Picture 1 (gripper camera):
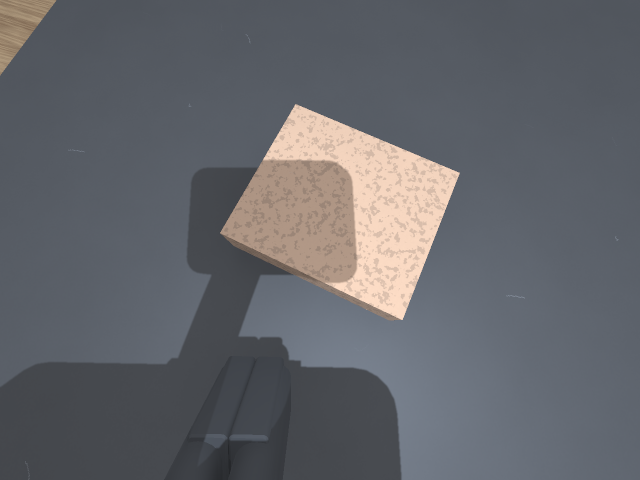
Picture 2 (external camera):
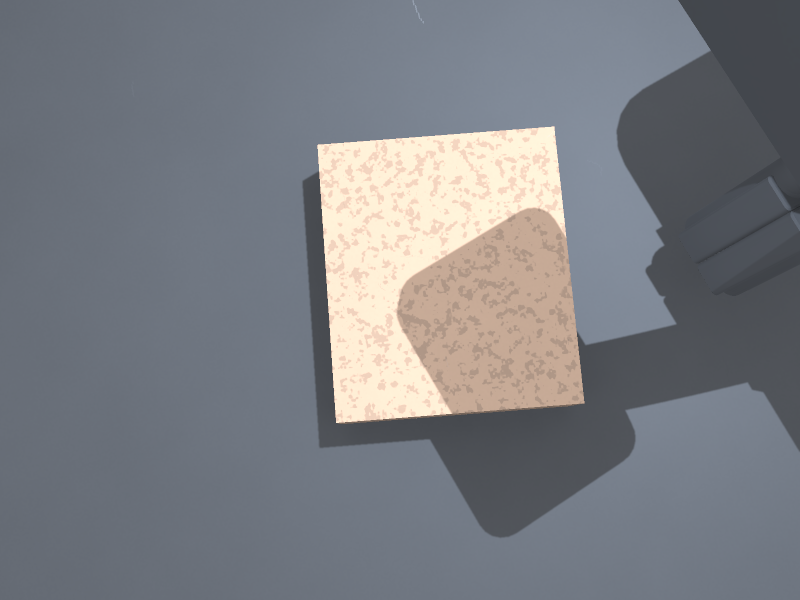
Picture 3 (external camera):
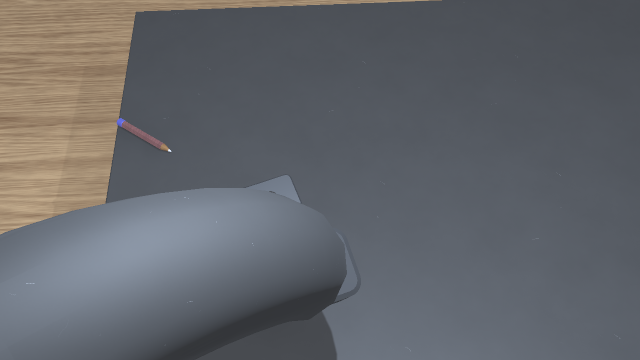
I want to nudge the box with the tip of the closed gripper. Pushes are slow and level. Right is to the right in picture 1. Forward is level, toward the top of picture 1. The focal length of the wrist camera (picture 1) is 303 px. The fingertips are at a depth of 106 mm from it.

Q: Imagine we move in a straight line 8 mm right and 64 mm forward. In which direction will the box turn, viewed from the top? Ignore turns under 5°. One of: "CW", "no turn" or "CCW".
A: CW

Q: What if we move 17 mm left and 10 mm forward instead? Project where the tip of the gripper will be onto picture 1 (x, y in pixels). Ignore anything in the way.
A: (209, 359)

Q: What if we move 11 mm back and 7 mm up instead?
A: (250, 432)
